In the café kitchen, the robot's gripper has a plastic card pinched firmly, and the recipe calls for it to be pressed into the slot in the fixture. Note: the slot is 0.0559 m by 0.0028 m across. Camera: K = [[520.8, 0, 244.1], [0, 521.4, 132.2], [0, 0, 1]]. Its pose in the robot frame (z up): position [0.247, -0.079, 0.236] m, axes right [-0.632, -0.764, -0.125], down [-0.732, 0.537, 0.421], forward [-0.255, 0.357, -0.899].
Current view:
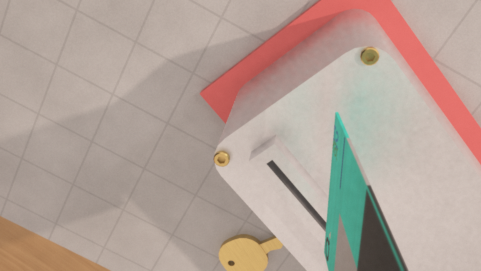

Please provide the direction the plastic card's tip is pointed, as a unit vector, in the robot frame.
[0.09, 0.10, -0.99]
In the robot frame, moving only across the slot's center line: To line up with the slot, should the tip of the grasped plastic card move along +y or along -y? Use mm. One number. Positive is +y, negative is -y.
15
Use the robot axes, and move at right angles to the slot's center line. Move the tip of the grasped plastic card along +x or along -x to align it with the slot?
-x
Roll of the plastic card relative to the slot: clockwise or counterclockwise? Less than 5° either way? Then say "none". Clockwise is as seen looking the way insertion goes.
clockwise
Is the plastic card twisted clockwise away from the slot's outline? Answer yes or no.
Yes
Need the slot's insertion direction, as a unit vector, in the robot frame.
[0.00, 0.00, -1.00]
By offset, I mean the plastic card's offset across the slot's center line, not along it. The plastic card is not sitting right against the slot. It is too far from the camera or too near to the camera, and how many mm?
Too near to the camera, by 19 mm.
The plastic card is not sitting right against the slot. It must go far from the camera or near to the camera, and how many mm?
Far from the camera, by 19 mm.
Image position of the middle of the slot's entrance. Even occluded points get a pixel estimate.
(316, 215)
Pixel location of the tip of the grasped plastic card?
(330, 186)
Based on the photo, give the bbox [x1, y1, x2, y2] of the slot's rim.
[266, 159, 362, 267]
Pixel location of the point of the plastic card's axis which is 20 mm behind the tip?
(341, 220)
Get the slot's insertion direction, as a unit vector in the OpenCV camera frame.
[0.12, -0.42, 0.90]
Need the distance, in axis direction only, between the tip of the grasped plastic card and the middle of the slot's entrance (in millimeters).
11
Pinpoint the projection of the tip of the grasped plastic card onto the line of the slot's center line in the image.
(315, 234)
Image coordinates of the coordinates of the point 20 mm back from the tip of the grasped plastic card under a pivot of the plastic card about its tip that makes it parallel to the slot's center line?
(332, 220)
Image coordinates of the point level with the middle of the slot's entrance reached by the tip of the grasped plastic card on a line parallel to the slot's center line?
(329, 169)
